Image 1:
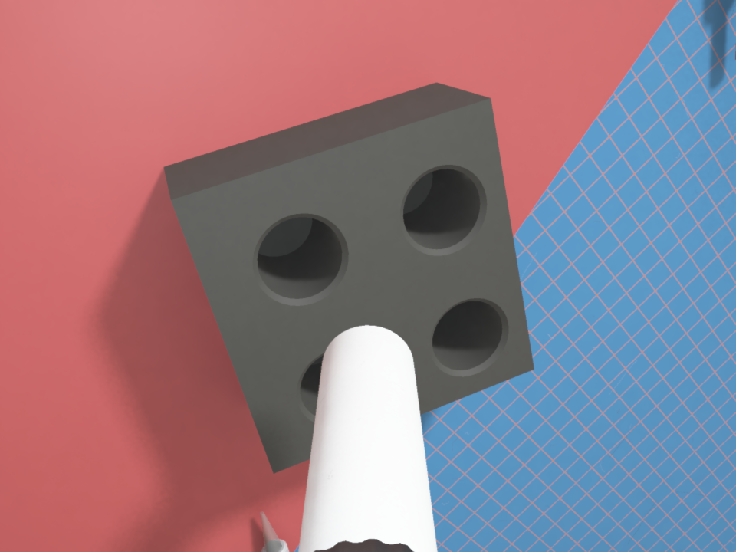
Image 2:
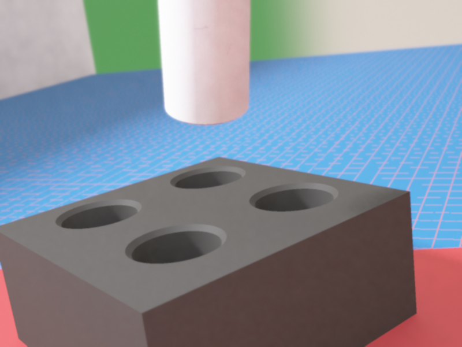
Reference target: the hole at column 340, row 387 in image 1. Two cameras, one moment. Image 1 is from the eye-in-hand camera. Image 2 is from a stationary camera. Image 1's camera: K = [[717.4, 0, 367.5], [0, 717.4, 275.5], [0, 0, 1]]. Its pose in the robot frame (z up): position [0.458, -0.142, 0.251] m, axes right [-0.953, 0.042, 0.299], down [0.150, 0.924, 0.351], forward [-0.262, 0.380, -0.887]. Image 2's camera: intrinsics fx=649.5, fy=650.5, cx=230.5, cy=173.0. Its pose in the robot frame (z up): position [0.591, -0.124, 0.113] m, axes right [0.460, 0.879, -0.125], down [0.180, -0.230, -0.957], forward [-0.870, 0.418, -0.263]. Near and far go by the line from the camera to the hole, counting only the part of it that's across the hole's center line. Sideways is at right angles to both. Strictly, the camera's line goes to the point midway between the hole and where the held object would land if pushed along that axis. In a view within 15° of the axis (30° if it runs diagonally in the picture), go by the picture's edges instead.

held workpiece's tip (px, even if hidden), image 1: (368, 365)
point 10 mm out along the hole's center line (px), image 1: (348, 402)
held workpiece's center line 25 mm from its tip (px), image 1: (368, 413)
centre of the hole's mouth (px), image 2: (293, 196)
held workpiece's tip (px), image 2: (207, 108)
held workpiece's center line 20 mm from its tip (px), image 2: (205, 46)
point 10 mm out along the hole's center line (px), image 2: (290, 168)
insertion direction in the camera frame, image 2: [0.12, 0.96, 0.26]
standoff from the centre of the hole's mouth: 36.0 mm
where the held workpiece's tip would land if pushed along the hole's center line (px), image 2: (222, 217)
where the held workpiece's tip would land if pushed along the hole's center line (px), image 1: (335, 314)

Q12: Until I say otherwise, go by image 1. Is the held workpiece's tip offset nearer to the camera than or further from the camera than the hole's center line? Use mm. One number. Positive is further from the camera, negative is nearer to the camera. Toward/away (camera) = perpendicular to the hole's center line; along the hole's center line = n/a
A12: -25.5

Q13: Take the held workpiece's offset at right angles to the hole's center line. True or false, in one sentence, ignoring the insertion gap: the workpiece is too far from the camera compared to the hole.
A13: False, it is not too far from the camera.

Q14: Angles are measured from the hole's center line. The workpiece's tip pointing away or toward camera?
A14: away

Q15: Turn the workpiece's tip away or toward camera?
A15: toward

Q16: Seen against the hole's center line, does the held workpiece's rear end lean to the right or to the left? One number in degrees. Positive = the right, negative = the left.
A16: -15.4

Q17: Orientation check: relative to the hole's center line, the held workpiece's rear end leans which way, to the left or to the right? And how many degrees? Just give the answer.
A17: left, 15.4 degrees

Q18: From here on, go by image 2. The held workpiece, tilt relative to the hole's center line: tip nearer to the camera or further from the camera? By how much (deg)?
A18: further, 16.1 degrees

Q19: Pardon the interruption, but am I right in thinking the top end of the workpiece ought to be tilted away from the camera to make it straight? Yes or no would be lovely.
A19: Yes
